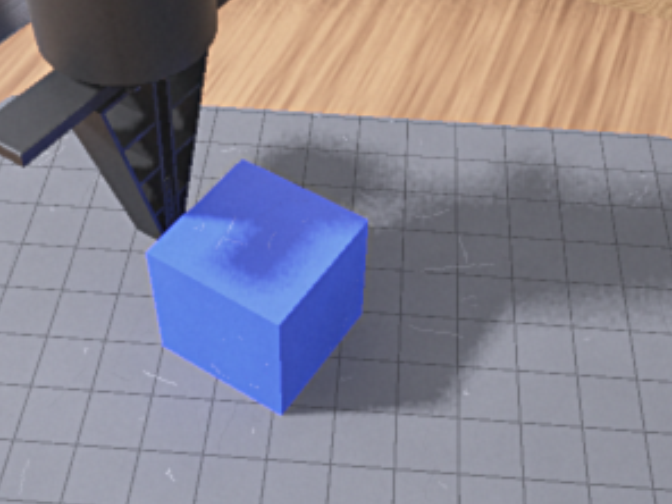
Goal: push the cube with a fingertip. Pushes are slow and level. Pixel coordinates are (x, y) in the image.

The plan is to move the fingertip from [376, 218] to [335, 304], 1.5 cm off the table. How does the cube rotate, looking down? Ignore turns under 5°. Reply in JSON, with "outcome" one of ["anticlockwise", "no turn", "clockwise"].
{"outcome": "clockwise"}

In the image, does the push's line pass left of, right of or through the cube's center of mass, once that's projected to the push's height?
Right of it

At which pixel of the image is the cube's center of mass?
[261, 285]

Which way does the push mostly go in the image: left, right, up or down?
down
